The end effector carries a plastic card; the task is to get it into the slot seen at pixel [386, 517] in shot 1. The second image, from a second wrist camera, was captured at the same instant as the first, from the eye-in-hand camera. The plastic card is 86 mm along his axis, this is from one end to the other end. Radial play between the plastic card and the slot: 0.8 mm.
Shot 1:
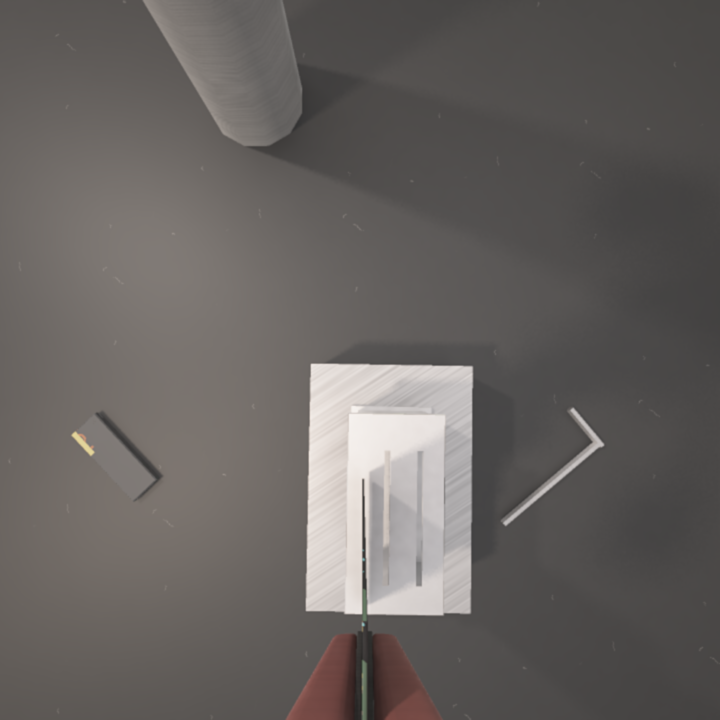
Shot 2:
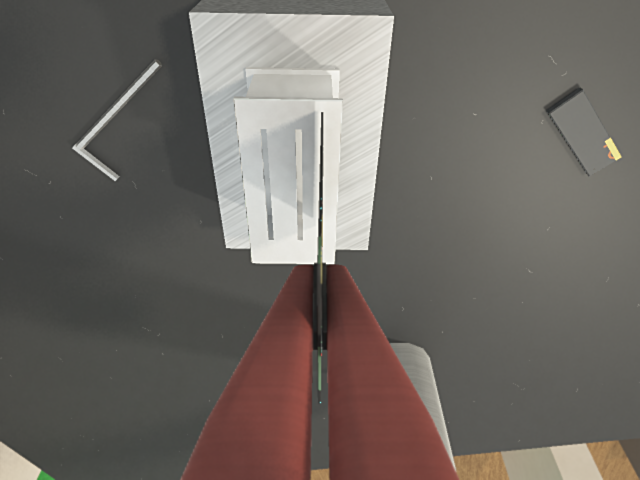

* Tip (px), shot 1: (363,545)
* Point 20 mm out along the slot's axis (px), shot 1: (389,538)
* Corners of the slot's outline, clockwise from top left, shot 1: (384,450), (390,450), (388,586), (382,586)
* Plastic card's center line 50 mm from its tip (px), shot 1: (363,632)
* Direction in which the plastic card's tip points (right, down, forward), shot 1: [-0.01, 0.01, 1.00]
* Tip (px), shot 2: (322,175)
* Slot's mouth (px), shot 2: (299,190)
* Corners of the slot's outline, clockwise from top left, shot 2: (295,129), (301,129), (302,240), (297,240)
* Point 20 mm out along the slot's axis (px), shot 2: (297,217)
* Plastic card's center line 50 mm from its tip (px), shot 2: (320,253)
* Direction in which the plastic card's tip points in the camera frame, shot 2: [0.01, -0.61, 0.79]
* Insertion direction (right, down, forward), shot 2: [0.00, -0.63, 0.78]
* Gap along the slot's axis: 4 mm
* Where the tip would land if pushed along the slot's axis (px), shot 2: (322,170)
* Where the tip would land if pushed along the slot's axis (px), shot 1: (363,541)
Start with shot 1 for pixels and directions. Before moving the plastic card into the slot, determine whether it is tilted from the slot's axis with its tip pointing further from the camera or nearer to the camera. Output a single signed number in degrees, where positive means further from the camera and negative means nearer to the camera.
-1
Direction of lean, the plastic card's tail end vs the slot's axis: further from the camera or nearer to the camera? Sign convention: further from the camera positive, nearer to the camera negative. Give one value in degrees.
1
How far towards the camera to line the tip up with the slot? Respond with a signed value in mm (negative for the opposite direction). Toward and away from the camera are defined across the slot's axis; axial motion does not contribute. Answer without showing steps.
9
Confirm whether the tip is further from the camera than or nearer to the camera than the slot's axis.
Further
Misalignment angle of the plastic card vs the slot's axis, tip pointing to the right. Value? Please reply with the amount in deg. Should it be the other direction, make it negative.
-1
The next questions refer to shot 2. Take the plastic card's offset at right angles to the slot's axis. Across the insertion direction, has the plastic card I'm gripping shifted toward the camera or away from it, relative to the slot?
It has shifted toward the camera.
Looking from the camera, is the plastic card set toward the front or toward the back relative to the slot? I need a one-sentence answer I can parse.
It is set toward the front.
